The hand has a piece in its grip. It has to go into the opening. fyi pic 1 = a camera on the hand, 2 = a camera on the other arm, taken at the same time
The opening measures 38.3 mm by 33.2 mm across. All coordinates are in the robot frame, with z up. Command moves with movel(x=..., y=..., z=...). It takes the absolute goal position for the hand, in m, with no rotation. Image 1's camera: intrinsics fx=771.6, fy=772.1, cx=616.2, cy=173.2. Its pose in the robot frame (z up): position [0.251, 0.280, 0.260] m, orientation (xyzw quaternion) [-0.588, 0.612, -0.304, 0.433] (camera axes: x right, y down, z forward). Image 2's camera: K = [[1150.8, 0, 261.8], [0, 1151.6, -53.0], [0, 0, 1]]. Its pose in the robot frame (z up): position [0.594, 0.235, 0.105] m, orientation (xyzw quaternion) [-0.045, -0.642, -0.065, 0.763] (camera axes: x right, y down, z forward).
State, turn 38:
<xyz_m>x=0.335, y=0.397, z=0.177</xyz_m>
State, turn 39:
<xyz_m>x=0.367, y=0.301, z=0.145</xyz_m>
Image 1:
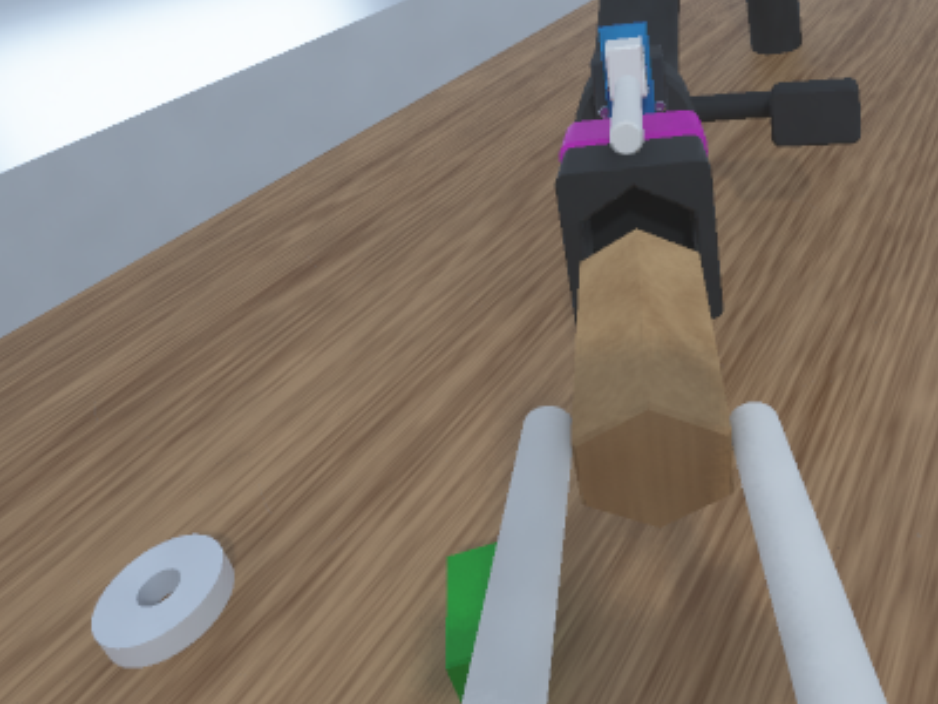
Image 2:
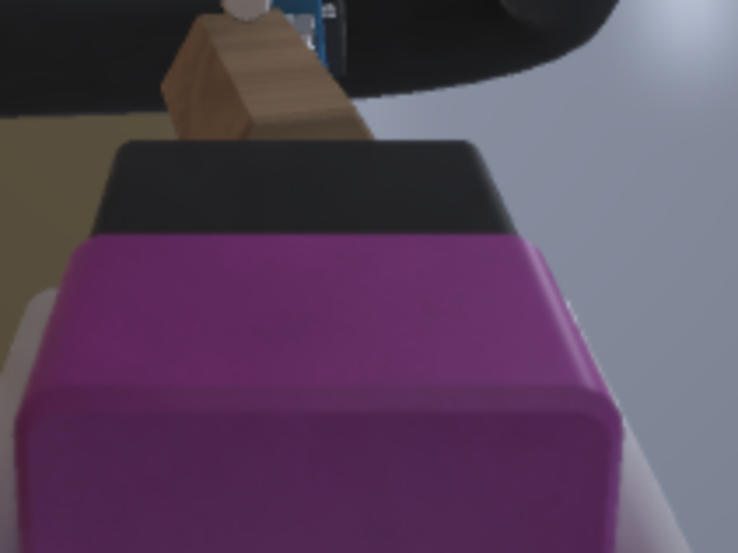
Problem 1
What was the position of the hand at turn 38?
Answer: x=0.335, y=0.397, z=0.177
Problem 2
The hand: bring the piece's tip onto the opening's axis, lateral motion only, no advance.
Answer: movel(x=0.367, y=0.301, z=0.143)
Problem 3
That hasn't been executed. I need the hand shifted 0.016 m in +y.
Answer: movel(x=0.367, y=0.317, z=0.145)
